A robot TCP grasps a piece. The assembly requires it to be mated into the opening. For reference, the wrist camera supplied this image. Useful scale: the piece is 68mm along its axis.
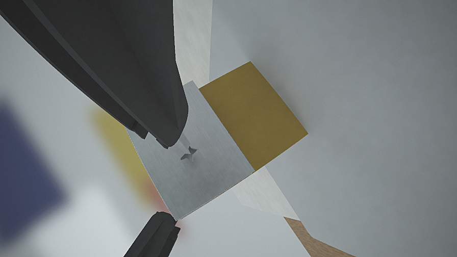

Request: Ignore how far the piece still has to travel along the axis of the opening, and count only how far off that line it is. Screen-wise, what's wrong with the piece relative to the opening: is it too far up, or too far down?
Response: It's too far down on the screen.
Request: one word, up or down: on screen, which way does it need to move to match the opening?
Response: up
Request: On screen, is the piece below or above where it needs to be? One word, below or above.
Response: below
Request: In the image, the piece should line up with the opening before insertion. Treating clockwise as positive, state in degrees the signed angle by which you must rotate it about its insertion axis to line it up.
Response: +25°
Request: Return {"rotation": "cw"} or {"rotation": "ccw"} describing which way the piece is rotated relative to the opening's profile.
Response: {"rotation": "ccw"}
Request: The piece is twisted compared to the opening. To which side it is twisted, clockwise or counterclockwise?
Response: Counterclockwise
